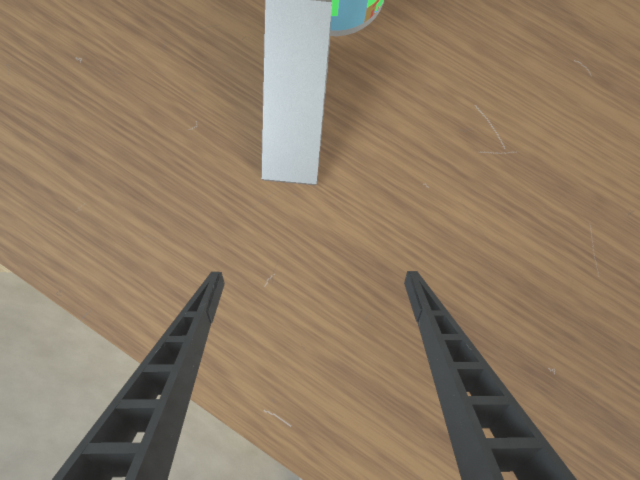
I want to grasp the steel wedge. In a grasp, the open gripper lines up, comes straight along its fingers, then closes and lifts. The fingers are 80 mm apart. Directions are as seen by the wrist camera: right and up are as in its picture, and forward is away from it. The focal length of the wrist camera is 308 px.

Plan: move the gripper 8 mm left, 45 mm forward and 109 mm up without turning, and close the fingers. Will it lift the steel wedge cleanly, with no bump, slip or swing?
Yes

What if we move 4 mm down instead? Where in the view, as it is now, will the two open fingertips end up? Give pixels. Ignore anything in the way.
[224, 285] and [405, 285]

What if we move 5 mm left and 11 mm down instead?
[212, 302] and [394, 301]

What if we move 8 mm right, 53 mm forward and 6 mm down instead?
[263, 277] and [393, 276]
